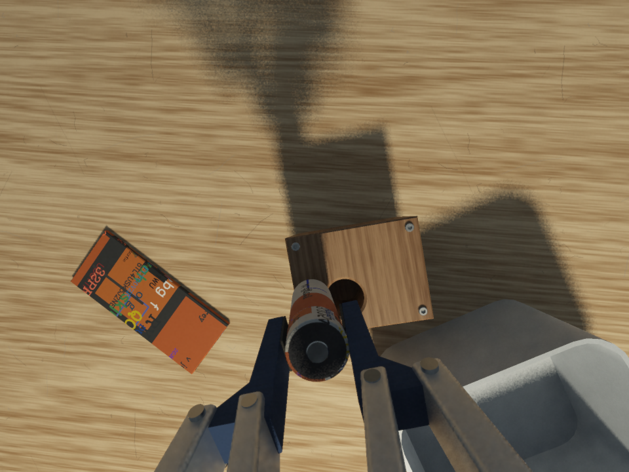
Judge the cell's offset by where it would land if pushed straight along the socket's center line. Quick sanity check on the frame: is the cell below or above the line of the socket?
Above
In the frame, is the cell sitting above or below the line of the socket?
Above
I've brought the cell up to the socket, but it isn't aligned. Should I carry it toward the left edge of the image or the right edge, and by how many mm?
The right edge, 18.1 mm
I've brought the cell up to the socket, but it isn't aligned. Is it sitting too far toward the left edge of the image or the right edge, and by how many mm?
The left edge, 18.1 mm
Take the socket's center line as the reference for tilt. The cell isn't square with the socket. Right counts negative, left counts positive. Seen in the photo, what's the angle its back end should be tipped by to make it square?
6°
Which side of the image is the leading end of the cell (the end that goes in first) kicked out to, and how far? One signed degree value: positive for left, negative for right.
6°
